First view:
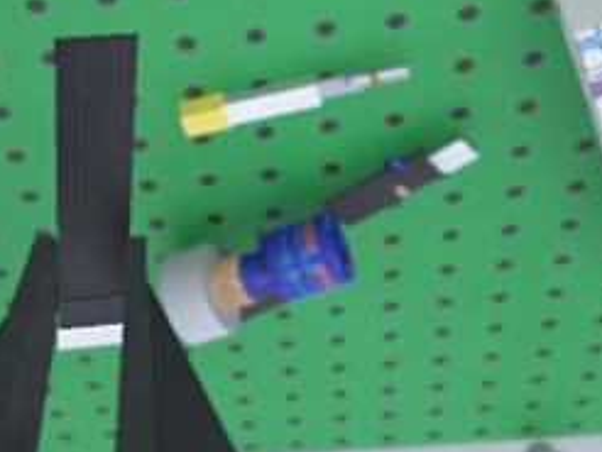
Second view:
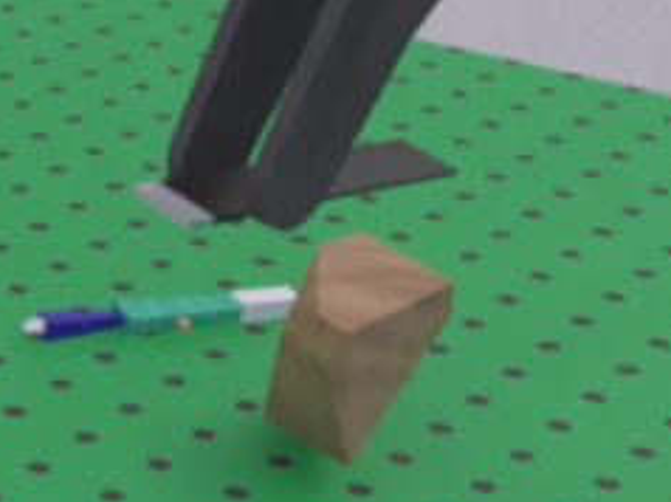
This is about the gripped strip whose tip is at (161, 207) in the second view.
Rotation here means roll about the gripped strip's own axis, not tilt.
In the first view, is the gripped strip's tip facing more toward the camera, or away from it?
Away

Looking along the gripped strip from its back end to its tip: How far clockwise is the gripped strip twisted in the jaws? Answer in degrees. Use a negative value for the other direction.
-9

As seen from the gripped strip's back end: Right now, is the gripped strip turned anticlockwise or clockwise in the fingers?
Anticlockwise

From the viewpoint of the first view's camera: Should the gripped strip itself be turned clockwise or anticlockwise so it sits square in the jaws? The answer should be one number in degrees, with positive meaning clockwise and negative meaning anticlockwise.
9

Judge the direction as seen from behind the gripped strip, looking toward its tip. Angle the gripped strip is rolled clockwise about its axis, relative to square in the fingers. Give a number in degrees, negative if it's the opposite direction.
-9
